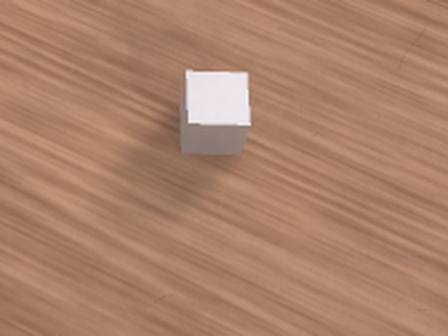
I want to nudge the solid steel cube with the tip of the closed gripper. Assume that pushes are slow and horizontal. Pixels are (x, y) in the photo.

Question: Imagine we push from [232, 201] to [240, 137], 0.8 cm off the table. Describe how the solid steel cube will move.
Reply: It slides, and turns counterclockwise by about 20° (seen from above).
